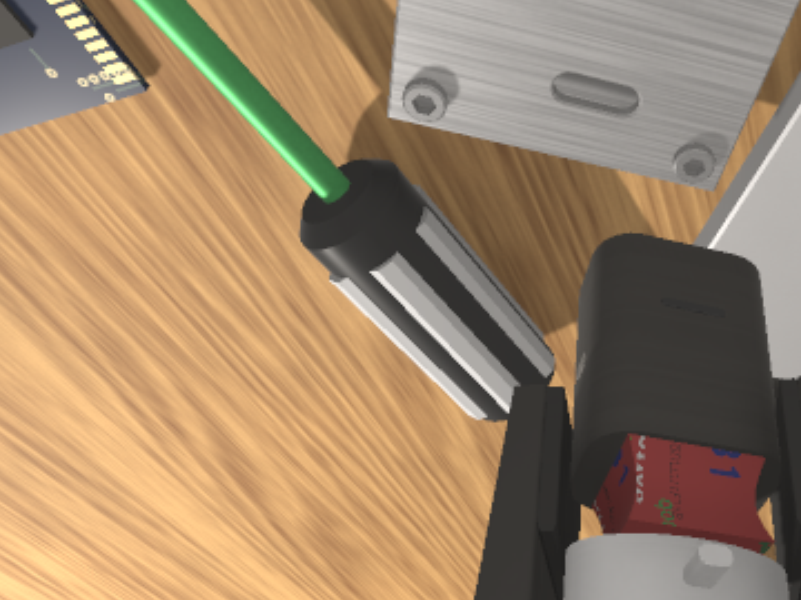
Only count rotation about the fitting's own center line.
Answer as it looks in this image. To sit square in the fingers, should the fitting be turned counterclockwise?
yes
